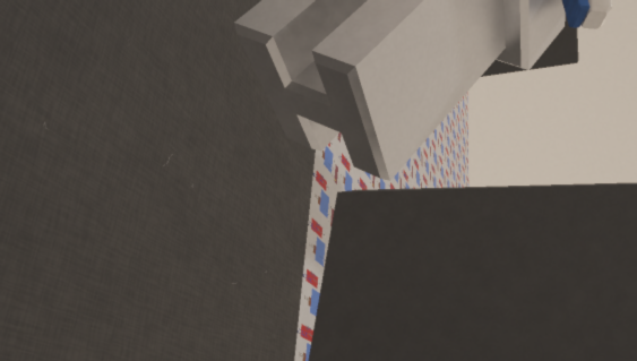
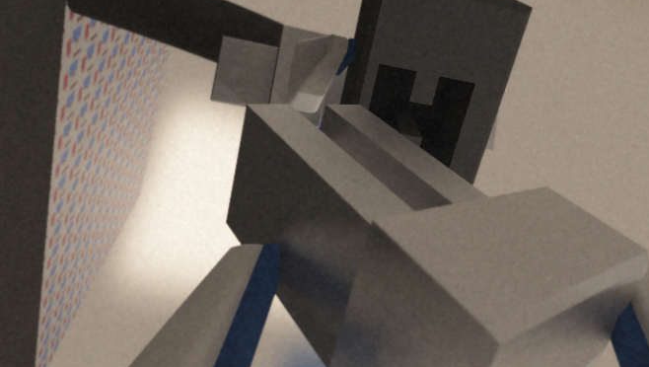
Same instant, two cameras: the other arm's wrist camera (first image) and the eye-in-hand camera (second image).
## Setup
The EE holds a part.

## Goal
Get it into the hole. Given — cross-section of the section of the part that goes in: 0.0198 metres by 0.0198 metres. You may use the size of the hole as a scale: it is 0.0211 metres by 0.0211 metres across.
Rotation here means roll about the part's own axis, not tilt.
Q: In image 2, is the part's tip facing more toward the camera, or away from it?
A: away
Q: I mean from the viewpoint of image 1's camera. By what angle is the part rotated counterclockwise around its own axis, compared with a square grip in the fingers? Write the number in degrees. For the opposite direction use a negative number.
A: +22
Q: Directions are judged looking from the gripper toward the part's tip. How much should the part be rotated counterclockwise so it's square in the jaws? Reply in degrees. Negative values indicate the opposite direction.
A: +22
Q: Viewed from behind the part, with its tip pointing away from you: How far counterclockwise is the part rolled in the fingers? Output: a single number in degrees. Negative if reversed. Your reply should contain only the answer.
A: -22
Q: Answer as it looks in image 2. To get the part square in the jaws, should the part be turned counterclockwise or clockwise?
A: counterclockwise
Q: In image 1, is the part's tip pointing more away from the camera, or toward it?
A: toward
